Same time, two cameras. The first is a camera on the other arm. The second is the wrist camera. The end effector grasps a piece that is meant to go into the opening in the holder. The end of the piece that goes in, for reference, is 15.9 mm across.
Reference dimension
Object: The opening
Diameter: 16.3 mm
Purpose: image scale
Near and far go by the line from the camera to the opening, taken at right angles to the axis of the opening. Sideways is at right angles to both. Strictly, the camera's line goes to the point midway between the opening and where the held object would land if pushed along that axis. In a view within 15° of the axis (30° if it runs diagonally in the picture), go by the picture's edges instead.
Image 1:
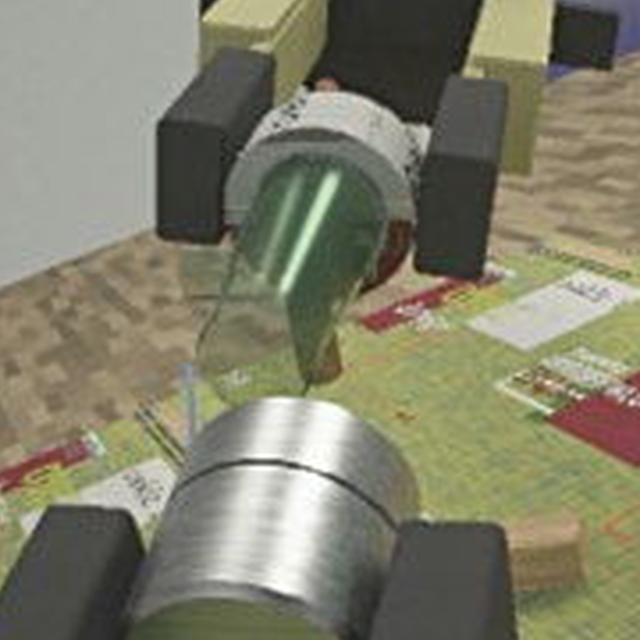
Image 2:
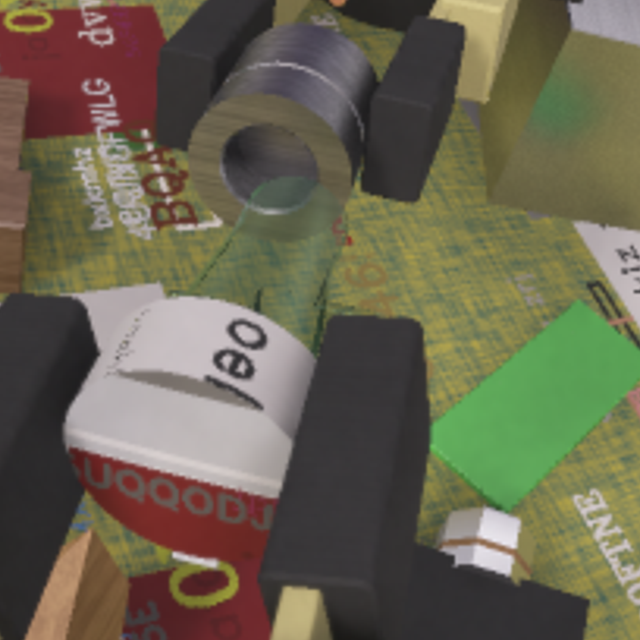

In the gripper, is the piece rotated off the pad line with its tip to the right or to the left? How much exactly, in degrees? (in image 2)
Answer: 1 deg right
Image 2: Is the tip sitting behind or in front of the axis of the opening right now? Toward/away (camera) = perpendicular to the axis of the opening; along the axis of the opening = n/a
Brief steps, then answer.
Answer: Image 2: tip at (297, 219), opening at (268, 170)
Image 1: tip at (253, 365), opening at (300, 497)
Let g be the gap along the axis, d the offset away from image 2's camera, and s the offset to the right in image 2
s ≈ 7.4 mm
In image 2 it looks 4.6 mm out along the axis: 0.56 g + 0.83 d - 0.03 s = 4.6
In image 1 it looks 14.4 mm out along the axis: 0.67 g - 0.59 d - 0.46 s = 14.4
Solving: g = 19.9 mm, d = -7.6 mm
So: In front
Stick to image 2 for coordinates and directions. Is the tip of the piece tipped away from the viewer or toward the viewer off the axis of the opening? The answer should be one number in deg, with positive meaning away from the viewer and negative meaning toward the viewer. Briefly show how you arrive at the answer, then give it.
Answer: If it were straight, the piece would be seen about 35° from end-on
It's seen about 36° from end-on
Its rear end leans 36 - 35 = 1° away from the viewer, so its tip points toward the viewer
So: -1
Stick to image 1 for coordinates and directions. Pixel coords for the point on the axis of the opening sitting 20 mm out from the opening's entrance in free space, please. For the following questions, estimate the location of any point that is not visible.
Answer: (328, 397)
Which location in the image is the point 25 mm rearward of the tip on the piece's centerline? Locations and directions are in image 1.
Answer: (295, 268)
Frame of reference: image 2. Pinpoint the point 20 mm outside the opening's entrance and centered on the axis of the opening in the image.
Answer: (237, 235)
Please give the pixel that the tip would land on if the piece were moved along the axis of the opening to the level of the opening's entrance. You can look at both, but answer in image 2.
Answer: (324, 154)
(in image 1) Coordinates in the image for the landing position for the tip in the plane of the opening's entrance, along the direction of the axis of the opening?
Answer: (216, 462)
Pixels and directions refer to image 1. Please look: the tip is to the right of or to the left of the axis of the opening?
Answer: Left
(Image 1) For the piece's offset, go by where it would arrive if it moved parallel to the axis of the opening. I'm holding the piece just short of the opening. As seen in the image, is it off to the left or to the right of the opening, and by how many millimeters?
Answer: To the left, 10.6 mm
